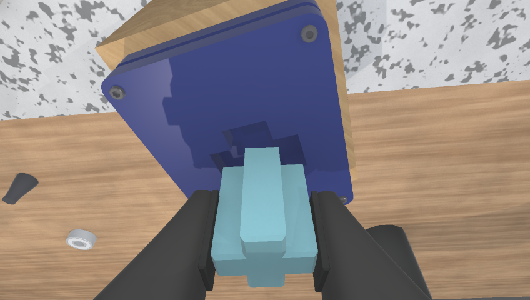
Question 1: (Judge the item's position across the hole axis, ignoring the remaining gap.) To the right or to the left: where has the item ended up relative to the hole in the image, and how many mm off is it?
To the right, 2.1 mm
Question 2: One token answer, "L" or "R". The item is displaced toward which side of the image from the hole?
R
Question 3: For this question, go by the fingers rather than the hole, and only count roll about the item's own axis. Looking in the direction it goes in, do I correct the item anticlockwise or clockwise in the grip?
clockwise
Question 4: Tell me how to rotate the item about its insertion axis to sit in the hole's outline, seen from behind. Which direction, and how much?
Counterclockwise, 15.5 degrees
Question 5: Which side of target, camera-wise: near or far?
Far.
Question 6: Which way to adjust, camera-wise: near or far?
Near.
